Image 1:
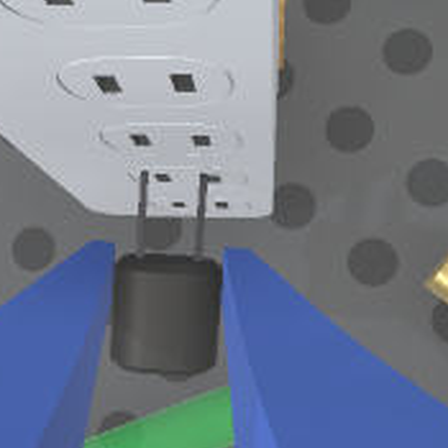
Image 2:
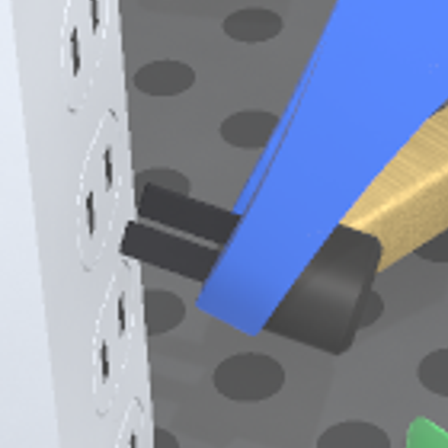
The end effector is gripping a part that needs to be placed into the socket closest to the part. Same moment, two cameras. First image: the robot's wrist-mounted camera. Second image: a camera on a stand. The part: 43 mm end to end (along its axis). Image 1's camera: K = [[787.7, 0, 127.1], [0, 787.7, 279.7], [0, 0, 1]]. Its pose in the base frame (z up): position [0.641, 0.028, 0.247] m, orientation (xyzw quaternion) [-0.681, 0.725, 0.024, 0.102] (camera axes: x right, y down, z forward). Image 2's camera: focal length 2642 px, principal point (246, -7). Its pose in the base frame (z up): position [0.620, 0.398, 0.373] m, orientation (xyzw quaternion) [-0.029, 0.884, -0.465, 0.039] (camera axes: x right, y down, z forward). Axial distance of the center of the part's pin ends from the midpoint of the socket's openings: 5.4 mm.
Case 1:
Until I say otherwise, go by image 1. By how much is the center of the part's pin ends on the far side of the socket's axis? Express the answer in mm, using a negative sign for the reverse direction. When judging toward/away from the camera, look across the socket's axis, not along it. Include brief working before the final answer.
Image 1: tip at (174, 172), socket at (171, 140)
Image 2: tip at (132, 217), socket at (99, 190)
Let g be the gap along the axis, d the offset away from image 1's camera, and s the offset to the right in image 1
s ≈ 1.0 mm
In image 1 it looks 6.6 mm out along the axis: 0.96 g + 0.27 d = 6.6
In image 2 it looks 4.1 mm across the axis (down is positive): 0.85 d - 0.53 s = 4.1
Solving: g = 5.3 mm, d = 5.4 mm
Answer: 5.4
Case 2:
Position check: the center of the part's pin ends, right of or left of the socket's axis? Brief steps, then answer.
Tip at (174, 172), socket at (171, 140)
Gap along the axis ≈ 5.4 mm
Pushed straight in, it lands at (175, 147)
Its miss has a component of 4.7 px right
Scale that way ≈ 4.73 px/mm
Offset = 4.7 / 4.73 = 1.0 mm
Answer: right
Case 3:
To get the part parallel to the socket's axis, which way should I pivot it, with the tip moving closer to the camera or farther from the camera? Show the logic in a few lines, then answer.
If it were straight, the part would be seen about 77° from end-on
It's seen about 93° from end-on
Its rear end leans 93 - 77 = 16° farther from the camera, so its tip points closer to the camera
Answer: farther
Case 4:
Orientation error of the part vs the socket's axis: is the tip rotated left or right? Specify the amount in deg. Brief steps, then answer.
Tip at (174, 172)
30 mm back along its center line: (166, 308)
If it were straight, that would be at (167, 312)
The difference has a component of 1.1 px left
At about 4.64 px/mm, that's 1.1 / 4.64 = 0.2 mm
Its rear end leans asin(0.2 / 30) = 0° that way
Answer: 0 deg
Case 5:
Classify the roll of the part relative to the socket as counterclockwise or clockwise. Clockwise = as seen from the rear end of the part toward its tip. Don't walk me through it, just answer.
clockwise
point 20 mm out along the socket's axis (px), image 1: (166, 235)
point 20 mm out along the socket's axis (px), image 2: (212, 201)
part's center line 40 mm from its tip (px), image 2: (350, 293)
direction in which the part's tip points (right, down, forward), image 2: [-0.94, -0.32, 0.06]
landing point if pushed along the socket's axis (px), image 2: (102, 214)
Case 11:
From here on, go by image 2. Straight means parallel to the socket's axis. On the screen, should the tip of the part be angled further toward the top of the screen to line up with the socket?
No
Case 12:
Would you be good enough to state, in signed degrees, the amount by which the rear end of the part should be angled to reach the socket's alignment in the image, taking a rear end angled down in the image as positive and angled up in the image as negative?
-14°
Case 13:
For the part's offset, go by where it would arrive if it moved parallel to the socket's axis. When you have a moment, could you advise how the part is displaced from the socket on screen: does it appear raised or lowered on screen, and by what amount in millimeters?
Lowered, 4.1 mm
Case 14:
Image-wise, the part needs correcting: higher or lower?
Higher
